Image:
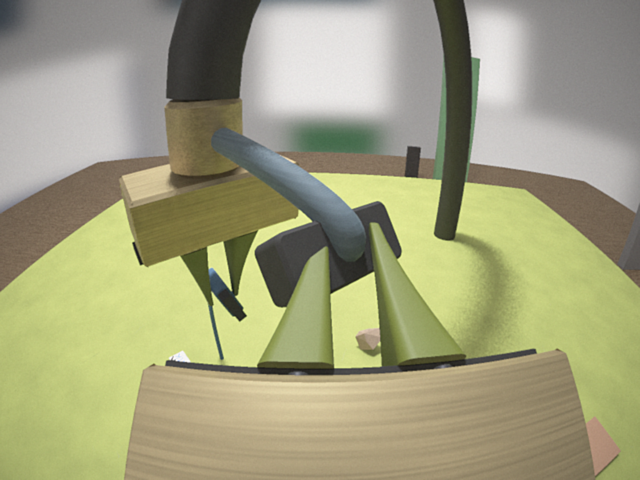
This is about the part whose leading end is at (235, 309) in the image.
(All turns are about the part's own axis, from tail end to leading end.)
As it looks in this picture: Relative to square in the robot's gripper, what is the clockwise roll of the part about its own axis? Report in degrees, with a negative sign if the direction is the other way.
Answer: -22

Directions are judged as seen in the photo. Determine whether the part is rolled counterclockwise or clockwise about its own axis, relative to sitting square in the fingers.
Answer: Counterclockwise

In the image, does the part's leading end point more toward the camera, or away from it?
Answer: Toward

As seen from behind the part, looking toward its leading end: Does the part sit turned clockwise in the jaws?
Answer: Yes

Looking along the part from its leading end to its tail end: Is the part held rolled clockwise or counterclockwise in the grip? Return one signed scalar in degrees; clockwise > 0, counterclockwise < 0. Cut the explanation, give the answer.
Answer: -22
